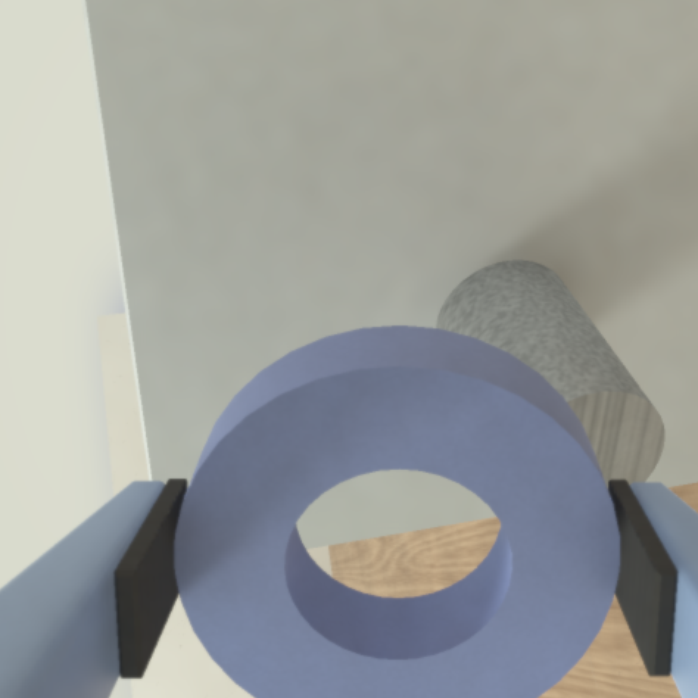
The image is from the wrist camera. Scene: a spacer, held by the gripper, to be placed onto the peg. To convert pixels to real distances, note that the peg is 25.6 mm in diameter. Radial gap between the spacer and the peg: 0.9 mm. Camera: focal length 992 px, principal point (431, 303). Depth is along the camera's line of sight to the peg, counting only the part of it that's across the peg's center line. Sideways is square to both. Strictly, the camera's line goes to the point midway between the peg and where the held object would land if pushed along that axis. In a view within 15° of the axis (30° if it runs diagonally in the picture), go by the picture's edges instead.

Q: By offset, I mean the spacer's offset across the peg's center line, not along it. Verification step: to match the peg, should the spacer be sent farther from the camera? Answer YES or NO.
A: YES
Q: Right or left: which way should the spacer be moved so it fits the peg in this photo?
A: right
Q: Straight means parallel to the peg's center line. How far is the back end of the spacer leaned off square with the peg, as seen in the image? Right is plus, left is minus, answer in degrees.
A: -9°
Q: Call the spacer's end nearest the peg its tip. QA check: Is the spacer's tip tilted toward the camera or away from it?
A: The tip is tilted 17° away from the camera.
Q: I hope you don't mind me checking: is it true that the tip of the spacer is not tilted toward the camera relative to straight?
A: Yes
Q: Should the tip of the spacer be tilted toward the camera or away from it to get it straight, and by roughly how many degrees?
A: Toward the camera, 17°
